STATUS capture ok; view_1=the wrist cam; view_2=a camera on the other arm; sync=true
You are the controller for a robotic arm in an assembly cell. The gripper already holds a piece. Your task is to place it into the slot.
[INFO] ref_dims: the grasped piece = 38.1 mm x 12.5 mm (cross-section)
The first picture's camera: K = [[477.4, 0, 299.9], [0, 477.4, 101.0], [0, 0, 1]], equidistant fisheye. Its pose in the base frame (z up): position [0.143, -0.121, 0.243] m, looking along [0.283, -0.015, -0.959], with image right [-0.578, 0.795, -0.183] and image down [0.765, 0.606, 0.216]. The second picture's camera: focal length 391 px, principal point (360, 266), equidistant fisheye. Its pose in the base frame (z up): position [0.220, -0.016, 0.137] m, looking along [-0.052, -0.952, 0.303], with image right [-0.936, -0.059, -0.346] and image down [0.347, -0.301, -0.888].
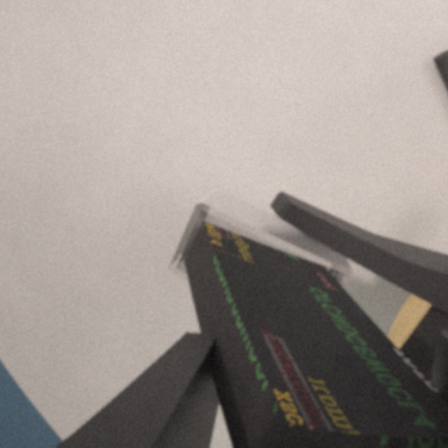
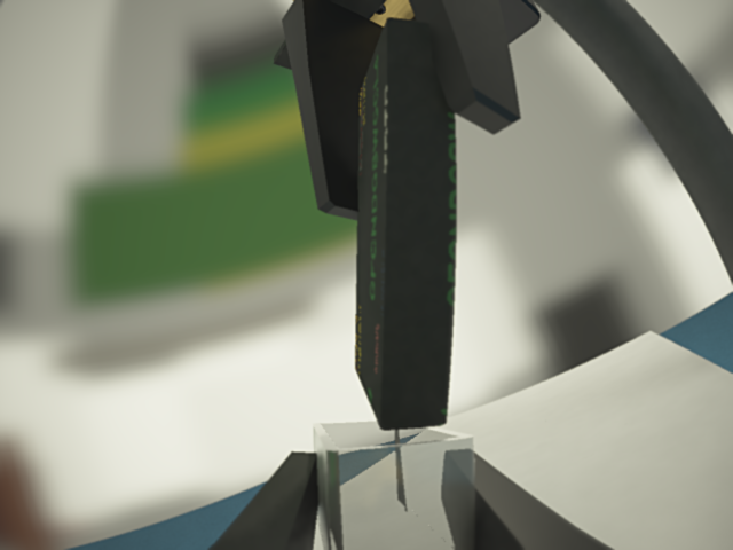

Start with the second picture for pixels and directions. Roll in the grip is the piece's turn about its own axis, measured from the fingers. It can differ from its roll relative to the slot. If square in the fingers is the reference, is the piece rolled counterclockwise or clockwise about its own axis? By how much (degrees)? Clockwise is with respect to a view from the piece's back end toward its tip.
27.4° clockwise
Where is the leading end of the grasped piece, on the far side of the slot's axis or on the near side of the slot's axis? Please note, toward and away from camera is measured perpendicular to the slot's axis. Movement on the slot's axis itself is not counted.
Far side
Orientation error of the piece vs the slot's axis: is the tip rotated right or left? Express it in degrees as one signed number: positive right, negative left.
-4.5
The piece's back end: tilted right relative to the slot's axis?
Yes
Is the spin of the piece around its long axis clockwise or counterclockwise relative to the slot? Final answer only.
Clockwise
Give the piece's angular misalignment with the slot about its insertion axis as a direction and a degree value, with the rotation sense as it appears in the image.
clockwise 1.9 deg
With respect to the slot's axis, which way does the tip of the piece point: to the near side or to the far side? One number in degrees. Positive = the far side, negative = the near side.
19.3
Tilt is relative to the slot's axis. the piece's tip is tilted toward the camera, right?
no
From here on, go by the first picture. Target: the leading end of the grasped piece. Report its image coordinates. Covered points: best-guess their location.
(255, 262)
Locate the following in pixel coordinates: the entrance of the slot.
(259, 273)
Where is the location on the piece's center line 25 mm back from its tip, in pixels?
(280, 307)
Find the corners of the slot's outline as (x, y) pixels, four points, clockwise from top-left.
(201, 209), (345, 273), (315, 330), (175, 268)
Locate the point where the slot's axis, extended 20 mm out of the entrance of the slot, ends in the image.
(252, 298)
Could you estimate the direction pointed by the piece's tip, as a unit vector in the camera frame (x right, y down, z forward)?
[-0.31, -0.11, 0.94]
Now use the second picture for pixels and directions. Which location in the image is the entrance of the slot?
(373, 430)
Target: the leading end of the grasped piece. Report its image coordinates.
(391, 395)
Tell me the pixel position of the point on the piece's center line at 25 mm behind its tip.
(395, 285)
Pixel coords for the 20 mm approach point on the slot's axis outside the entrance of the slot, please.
(369, 340)
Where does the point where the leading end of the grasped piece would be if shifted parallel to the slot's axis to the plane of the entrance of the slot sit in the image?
(393, 427)
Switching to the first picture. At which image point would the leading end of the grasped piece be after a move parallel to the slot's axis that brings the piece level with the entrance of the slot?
(258, 255)
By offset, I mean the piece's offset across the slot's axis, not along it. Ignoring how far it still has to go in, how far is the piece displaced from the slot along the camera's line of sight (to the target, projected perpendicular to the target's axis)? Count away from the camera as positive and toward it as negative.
-5 mm
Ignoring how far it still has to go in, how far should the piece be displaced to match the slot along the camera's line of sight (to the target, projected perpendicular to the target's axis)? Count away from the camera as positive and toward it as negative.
+5 mm
